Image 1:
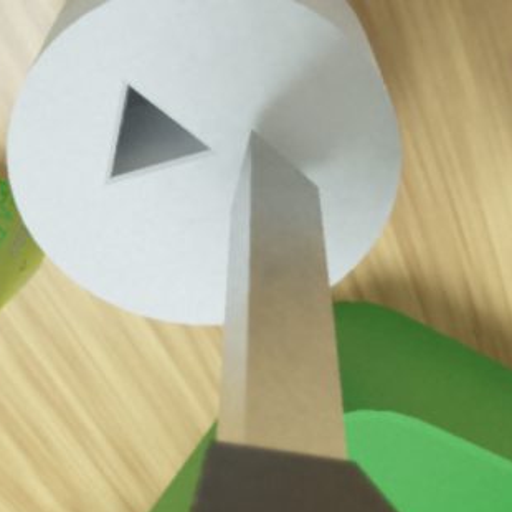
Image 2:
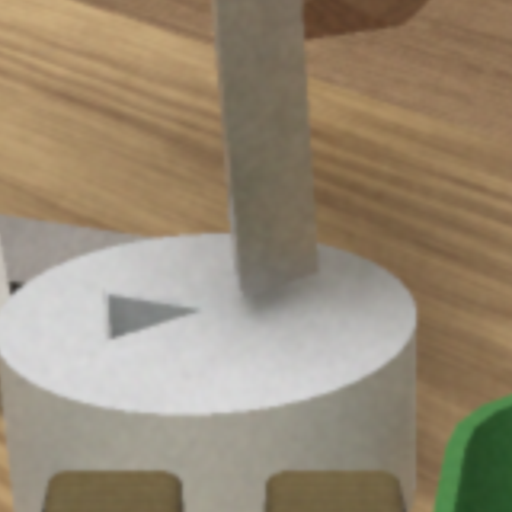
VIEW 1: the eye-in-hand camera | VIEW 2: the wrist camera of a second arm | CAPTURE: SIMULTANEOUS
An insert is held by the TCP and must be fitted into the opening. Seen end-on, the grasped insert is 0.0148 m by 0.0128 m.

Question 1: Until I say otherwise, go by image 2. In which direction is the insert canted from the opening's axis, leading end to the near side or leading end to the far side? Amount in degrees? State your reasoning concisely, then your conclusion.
If it were straight, the insert would be seen about 66° from end-on
It's seen about 68° from end-on
Its back end leans 68 - 66 = 2° to the far side, so its leading end points to the near side
So: near side, 2°
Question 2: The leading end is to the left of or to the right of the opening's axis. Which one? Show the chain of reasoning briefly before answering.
Leading end at (264, 278), opening at (141, 310)
Gap along the axis ≈ 4.1 mm
Pushed straight in, it lands at (265, 302)
Its miss has a component of 123.9 px right
Scale that way ≈ 6.39 px/mm
Offset = 123.9 / 6.39 = 19.4 mm
So: right
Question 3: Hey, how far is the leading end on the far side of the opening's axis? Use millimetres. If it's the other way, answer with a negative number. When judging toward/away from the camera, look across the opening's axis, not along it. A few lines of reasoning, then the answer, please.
Image 2: leading end at (264, 278), opening at (141, 310)
Image 1: leading end at (266, 175), opening at (149, 139)
Let g be the gap along the axis, d the offset away from image 2's camera, and s the offset to the right in image 2
s ≈ 19.4 mm
In image 2 it looks 3.8 mm out along the axis: 0.91 g + 0.42 d - 0.01 s = 3.8
In image 1 it looks 2.6 mm out along the axis: 0.45 g - 0.89 d + 0.07 s = 2.6
Solving: g = 4.1 mm, d = 0.7 mm
So: 0.7
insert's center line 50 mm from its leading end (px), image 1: (268, 364)
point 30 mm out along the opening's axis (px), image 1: (133, 237)
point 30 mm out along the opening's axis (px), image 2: (129, 127)
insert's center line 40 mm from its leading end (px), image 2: (244, 23)
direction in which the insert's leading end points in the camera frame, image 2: [0.08, 0.88, 0.47]
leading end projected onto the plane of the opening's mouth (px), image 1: (266, 163)
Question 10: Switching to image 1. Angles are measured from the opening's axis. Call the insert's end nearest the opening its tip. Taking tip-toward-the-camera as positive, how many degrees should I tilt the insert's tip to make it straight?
3 degrees
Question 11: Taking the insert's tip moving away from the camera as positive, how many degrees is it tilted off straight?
3°
